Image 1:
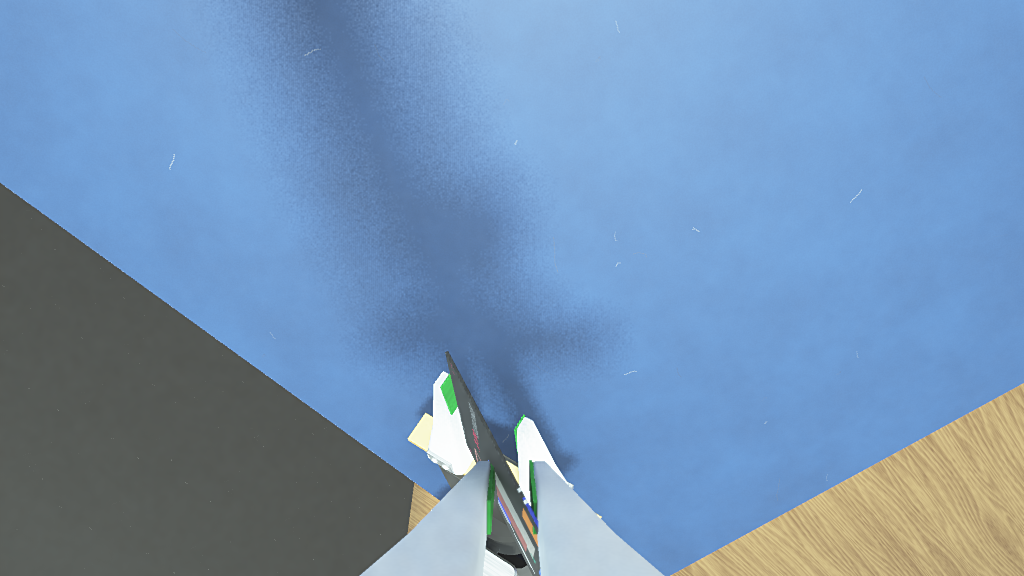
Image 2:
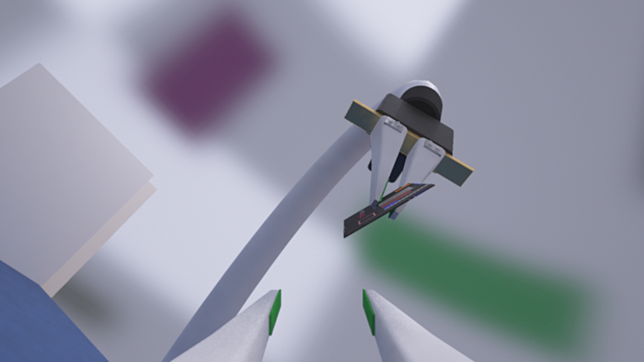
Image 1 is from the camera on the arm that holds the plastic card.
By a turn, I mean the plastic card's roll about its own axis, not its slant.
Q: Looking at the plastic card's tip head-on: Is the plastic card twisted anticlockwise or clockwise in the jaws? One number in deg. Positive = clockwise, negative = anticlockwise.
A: 28
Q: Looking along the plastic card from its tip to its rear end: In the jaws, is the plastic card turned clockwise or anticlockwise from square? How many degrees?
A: 28° clockwise
